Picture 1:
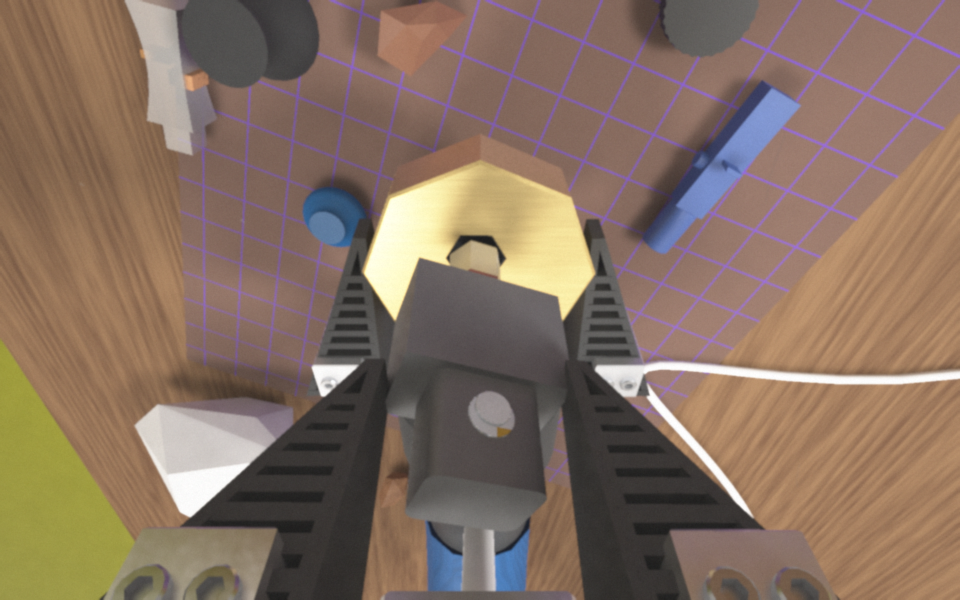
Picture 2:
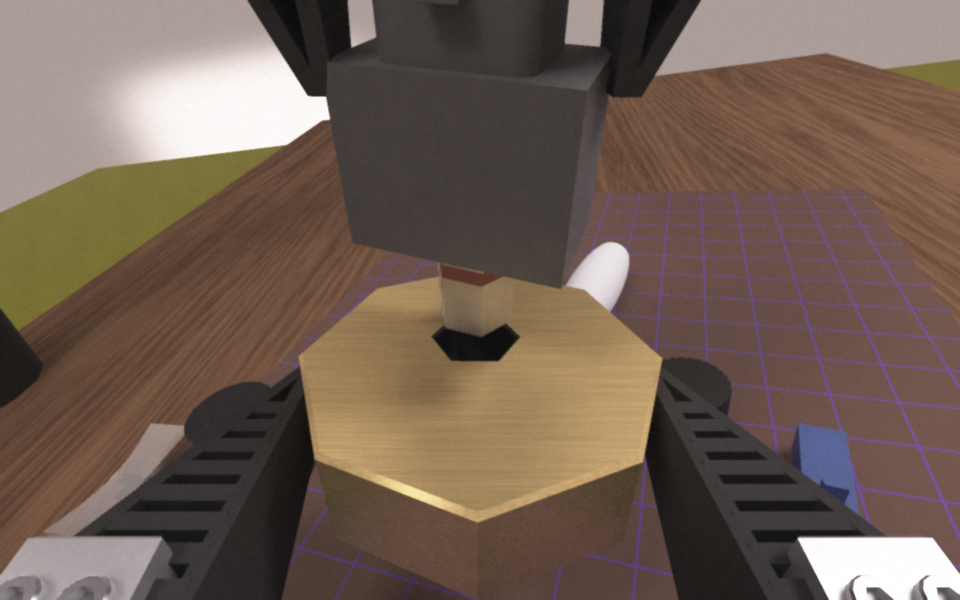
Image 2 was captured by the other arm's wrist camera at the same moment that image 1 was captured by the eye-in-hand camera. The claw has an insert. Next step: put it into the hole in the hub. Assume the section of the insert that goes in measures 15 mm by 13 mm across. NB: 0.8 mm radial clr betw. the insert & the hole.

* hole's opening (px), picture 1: (476, 258)
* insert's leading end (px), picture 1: (475, 260)
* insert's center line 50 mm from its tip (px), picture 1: (474, 410)
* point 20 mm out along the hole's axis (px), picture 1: (475, 299)
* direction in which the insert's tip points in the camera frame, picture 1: [0.00, -0.69, 0.72]
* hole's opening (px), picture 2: (475, 336)
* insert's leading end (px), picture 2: (475, 313)
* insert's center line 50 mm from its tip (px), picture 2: (474, 35)
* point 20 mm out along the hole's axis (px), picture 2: (475, 246)
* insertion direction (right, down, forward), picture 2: [0.00, 0.85, 0.53]
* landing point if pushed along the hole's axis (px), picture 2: (475, 330)
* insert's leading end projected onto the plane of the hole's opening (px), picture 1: (475, 252)
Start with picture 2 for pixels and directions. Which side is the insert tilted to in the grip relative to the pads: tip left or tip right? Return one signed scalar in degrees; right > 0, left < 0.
0
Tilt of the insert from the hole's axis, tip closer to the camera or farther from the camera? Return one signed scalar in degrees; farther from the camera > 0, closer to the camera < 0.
7
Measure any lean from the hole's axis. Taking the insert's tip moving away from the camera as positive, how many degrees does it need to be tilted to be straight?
-7°
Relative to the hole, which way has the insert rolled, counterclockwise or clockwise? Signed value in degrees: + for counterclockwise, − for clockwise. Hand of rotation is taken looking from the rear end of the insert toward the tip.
-20
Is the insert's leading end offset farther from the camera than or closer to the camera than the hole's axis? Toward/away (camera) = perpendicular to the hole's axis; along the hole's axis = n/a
farther
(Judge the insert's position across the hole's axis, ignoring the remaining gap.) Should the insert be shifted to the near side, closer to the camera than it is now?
Yes
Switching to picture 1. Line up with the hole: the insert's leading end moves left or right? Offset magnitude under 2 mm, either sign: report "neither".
neither
